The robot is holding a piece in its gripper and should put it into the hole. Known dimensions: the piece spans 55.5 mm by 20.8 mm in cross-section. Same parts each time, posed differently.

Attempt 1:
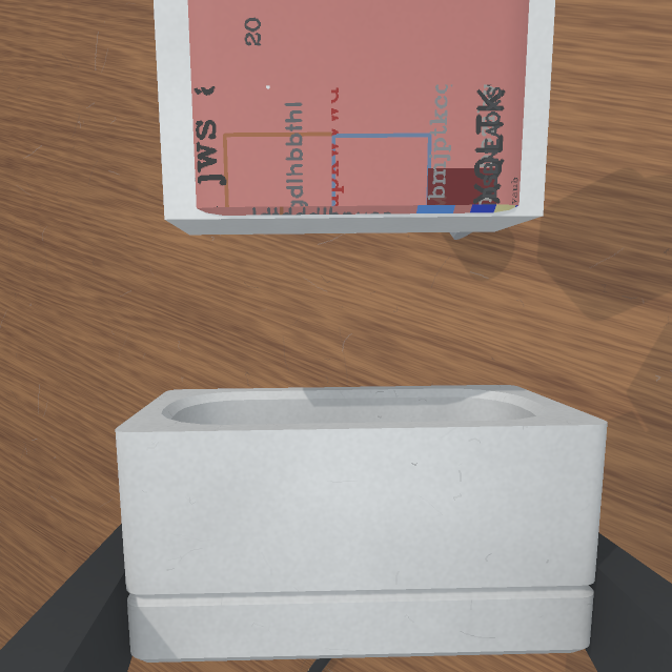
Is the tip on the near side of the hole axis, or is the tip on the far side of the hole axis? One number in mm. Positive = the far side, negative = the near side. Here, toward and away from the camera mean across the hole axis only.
0
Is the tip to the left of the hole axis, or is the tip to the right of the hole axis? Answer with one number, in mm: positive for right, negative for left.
0
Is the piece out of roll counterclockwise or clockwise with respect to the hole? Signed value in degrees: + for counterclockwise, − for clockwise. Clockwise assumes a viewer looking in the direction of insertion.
0
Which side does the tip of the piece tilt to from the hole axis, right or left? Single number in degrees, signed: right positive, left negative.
0
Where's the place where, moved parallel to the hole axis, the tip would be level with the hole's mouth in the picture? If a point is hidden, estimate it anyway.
(350, 403)

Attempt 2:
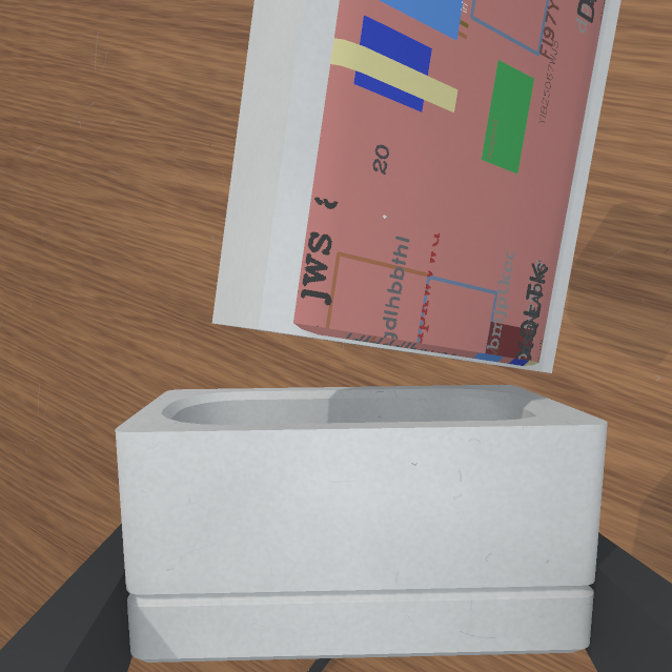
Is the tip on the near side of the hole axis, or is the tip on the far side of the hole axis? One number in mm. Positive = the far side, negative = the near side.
-1
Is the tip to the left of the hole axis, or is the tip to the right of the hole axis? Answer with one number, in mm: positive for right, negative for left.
7
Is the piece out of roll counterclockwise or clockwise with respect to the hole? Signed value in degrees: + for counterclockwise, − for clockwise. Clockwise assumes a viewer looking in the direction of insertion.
26
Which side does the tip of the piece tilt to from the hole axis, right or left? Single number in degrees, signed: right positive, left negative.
-8
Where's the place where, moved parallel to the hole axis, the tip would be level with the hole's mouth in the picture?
(392, 405)

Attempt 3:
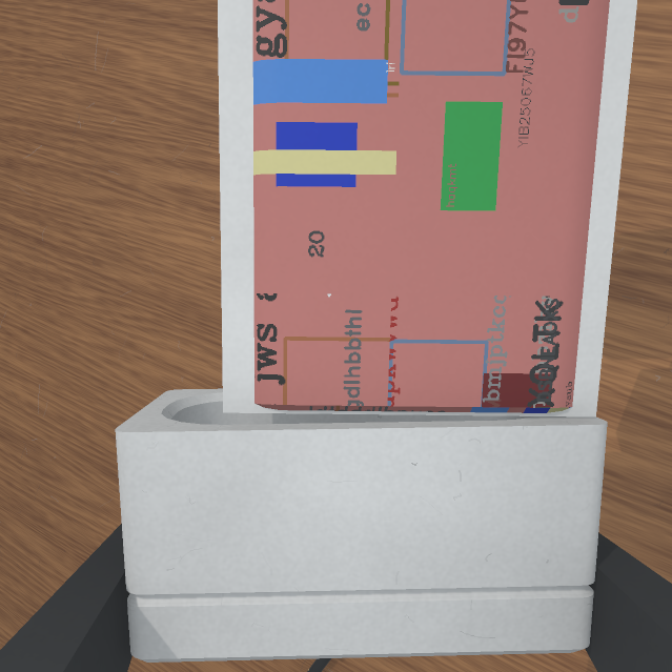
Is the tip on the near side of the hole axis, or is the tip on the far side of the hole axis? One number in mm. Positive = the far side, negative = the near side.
-2
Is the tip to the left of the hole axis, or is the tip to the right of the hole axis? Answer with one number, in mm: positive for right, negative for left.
8
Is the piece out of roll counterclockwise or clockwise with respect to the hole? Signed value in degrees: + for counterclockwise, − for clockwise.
-1
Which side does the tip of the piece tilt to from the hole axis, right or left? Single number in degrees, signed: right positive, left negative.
-1
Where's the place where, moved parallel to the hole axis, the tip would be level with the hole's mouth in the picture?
(401, 407)

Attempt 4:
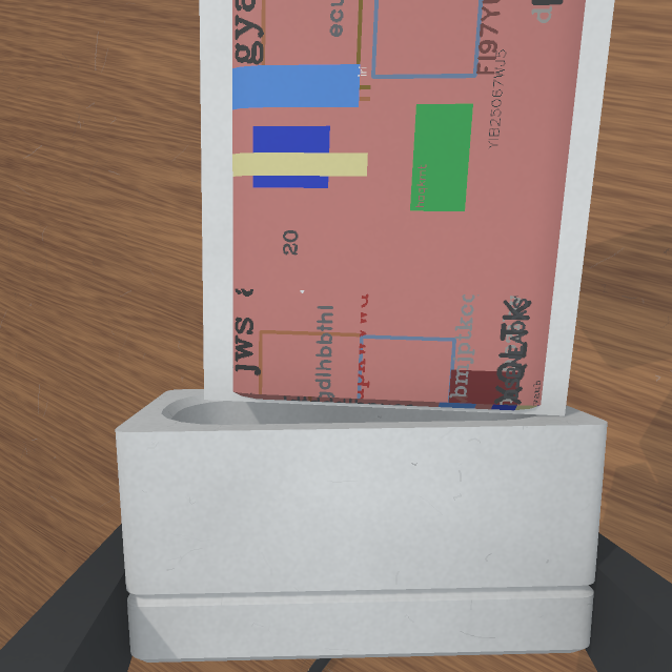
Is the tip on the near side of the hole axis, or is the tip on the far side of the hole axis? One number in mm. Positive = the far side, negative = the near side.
1
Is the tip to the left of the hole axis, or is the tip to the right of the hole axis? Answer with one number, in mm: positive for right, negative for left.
5
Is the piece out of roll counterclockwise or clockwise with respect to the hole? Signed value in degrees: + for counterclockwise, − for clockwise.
-7
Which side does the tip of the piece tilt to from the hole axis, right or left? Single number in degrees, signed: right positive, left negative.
-2
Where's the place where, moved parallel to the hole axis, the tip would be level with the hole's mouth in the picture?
(379, 403)

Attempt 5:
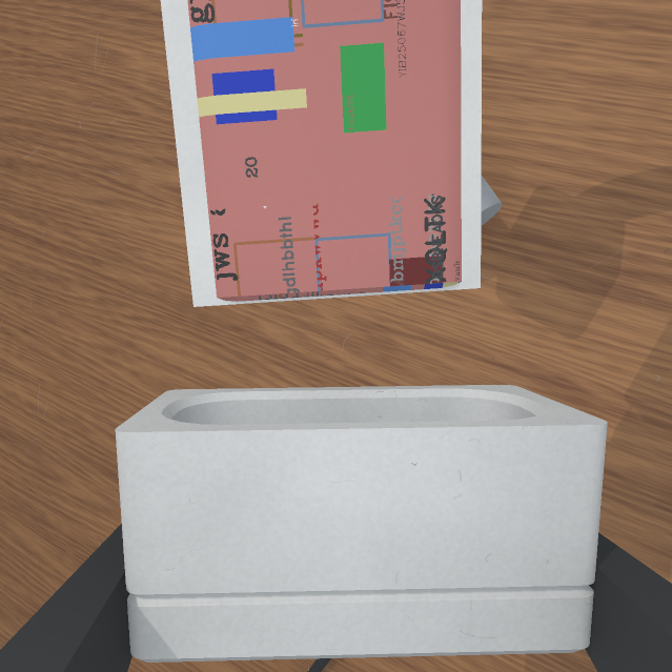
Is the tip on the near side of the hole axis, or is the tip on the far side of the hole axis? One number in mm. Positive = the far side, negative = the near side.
23
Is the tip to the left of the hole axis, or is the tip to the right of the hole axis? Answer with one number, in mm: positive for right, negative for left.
-3
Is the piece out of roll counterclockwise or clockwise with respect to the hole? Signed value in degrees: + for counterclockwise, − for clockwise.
-2
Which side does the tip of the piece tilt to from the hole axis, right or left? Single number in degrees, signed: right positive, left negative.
3
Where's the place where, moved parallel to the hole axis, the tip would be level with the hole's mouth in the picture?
(336, 382)

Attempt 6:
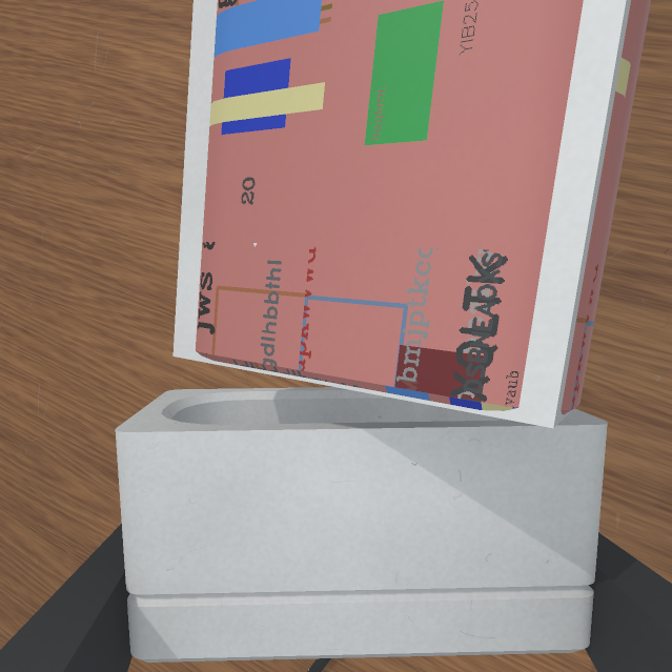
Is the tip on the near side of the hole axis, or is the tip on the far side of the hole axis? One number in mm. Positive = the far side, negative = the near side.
-14
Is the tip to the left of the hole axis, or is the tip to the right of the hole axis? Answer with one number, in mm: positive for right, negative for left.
1
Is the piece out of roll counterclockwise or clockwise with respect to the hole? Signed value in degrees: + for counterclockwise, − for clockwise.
-34
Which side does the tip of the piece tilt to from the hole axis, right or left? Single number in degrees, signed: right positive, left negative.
-6
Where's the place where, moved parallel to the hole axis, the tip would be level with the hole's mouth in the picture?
(360, 422)

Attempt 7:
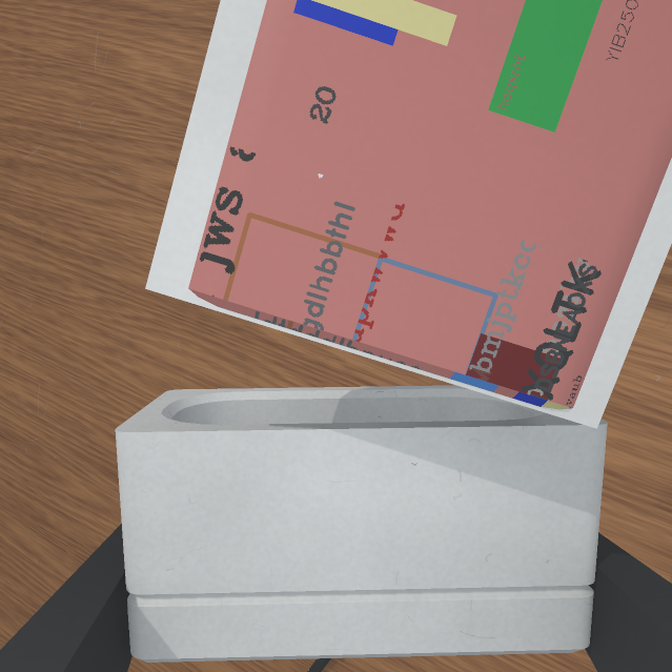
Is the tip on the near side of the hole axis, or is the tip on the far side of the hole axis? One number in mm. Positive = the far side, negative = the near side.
-19
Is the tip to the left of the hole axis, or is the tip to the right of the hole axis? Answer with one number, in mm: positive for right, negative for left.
3
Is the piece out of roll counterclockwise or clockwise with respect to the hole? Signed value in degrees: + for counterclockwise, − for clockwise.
-1
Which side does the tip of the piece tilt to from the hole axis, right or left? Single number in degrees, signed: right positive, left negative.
-18
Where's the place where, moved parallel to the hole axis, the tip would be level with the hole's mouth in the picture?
(369, 430)

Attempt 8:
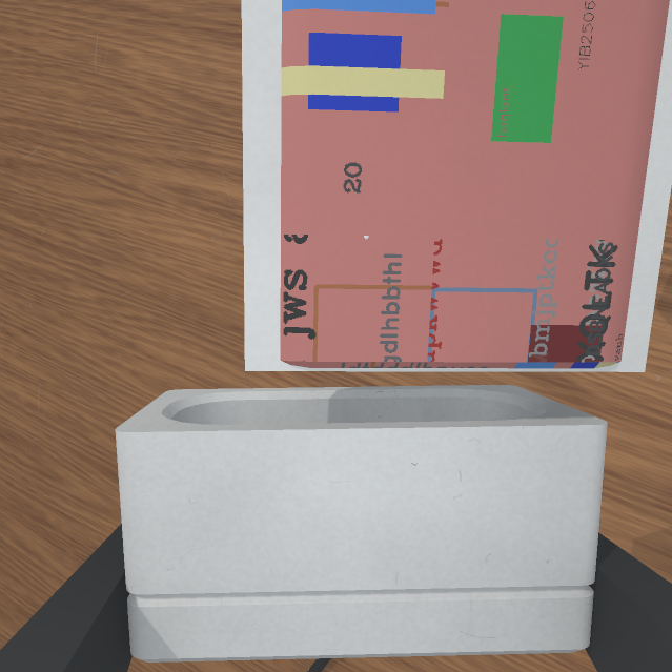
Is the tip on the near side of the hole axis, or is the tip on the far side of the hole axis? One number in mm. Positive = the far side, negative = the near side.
-7
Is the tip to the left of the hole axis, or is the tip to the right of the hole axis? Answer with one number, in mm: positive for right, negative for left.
13
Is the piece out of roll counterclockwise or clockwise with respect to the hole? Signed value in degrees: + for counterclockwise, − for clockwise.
2
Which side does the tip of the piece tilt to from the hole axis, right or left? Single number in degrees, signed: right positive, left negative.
-2
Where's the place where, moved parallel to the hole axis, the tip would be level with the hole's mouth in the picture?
(431, 414)
